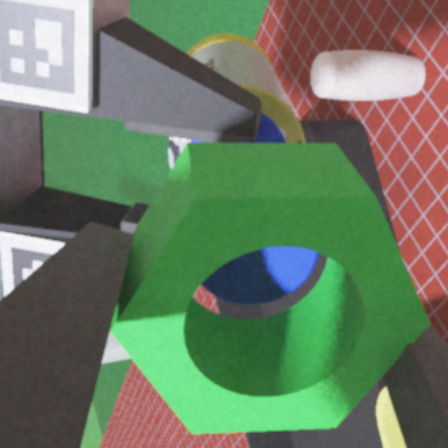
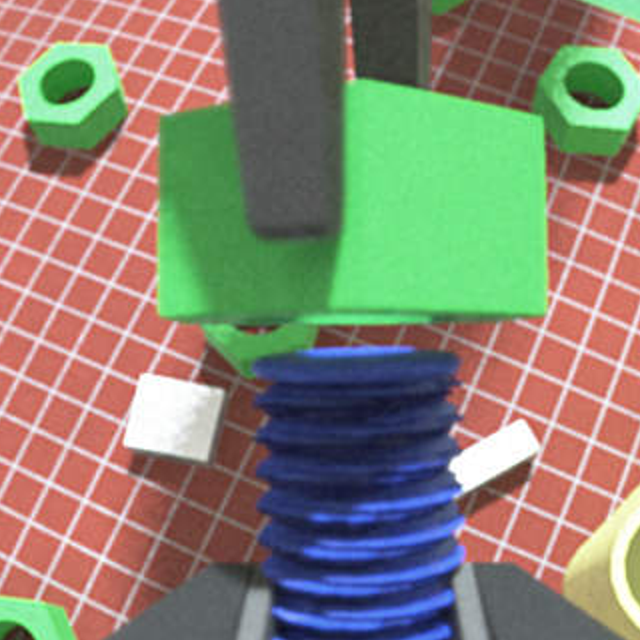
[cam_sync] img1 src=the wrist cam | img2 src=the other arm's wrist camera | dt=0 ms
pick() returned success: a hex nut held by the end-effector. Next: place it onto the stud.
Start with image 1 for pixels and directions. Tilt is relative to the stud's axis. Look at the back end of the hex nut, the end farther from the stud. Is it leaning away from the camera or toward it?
Away
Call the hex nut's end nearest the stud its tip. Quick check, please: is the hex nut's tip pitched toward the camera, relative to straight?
Yes
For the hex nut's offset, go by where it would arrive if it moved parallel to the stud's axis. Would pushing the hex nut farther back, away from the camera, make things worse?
No
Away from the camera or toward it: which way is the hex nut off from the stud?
toward
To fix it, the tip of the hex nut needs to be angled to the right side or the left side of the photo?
It needs to be angled to the right side.
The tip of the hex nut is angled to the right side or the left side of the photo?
It is angled to the left side.
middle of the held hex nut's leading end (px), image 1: (253, 256)
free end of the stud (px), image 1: (253, 249)
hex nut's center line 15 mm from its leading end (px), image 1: (271, 317)
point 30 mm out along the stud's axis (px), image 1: (275, 383)
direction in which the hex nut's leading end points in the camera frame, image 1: [-0.10, -0.53, 0.84]
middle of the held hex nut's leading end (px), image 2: (348, 319)
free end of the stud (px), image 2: (356, 354)
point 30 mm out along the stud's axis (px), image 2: (346, 33)
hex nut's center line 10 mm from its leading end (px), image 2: (347, 210)
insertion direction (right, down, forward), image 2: [0.03, 0.98, 0.19]
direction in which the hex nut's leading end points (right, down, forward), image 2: [0.01, 0.99, 0.12]
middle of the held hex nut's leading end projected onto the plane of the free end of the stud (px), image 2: (349, 355)
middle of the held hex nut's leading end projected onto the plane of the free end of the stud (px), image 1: (252, 245)
